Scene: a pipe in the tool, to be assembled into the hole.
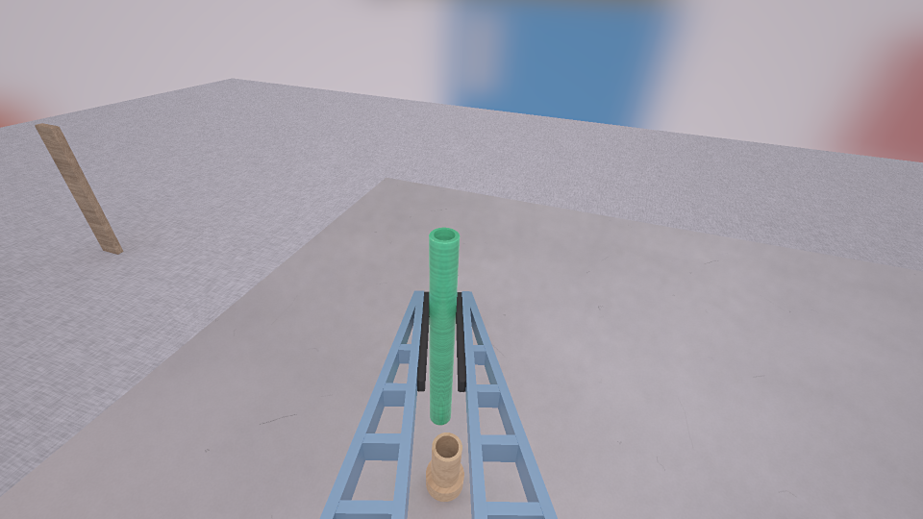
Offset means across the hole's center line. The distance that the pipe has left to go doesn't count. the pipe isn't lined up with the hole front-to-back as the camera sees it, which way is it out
back, away from the camera
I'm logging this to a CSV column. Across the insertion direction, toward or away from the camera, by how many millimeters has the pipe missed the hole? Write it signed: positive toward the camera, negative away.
-9.9
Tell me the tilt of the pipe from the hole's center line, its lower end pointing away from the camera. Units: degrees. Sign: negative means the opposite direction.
+1
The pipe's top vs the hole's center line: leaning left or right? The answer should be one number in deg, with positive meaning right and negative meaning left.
-1
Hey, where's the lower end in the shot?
(440, 415)
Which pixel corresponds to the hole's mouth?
(447, 446)
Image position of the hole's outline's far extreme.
(447, 435)
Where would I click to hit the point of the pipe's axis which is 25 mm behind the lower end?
(441, 372)
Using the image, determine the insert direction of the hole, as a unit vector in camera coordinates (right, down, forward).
[-0.04, 0.82, 0.57]
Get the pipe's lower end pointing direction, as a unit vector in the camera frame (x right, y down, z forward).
[-0.02, 0.82, 0.58]
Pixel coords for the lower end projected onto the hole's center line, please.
(447, 440)
